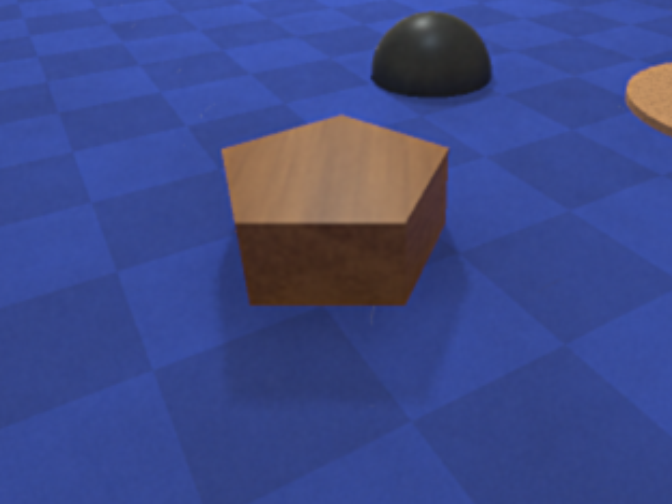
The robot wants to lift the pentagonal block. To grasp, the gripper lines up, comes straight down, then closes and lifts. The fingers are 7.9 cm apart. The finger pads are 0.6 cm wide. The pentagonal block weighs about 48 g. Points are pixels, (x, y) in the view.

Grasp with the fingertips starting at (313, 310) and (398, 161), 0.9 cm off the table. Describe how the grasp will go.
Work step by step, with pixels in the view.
Way in: clear.
The fingers overlap it by 1.7 cm from their tips.
Width at the pads: 5.7 cm
Once gripped, the pads press on it about 20° from head-on.
Weight: about 48 g
Center of mass: (334, 206), 0.9 cm horizontally from the middle of where it's gripped
The pads can hold that.
Answer: It's held firmly, and lifts cleanly.
